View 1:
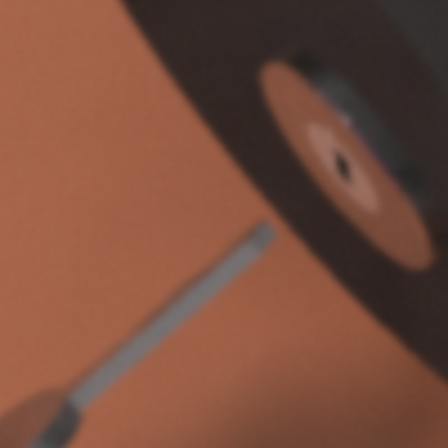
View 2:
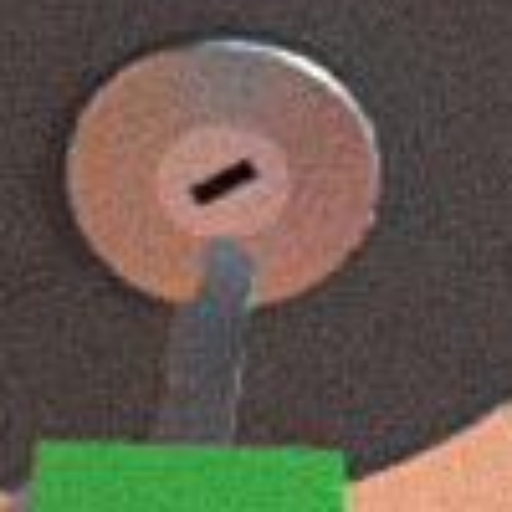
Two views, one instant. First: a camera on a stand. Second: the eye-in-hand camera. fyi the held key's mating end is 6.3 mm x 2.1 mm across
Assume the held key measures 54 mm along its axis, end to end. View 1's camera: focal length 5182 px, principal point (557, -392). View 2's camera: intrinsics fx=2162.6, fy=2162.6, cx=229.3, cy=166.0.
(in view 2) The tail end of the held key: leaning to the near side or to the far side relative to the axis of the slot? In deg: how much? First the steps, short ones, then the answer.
If it were straight, the held key would be seen about 33° from end-on
It's seen about 36° from end-on
Its tail end leans 36 - 33 = 3° to the far side, so its tip points to the near side
Final answer: 3° to the far side

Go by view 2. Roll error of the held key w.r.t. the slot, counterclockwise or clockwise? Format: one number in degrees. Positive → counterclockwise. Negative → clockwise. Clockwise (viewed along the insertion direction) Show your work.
Across its tip, its midline runs from (211, 244) to (233, 245)
Matched to the slot, that would run from (213, 248) to (231, 240)
So it's rolled about 33° clockwise
Final answer: -33

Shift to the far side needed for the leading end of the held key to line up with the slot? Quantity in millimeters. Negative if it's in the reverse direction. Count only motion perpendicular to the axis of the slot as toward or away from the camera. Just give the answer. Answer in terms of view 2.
0.0
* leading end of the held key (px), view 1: (270, 226)
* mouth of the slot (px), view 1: (343, 168)
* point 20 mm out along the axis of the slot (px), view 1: (203, 280)
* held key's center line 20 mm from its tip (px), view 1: (130, 347)
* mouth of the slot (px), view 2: (222, 182)
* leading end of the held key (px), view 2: (222, 244)
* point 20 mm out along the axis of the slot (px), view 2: (221, 306)
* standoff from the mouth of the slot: 10.5 mm
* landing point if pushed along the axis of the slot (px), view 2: (222, 182)
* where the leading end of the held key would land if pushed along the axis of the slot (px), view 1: (343, 168)
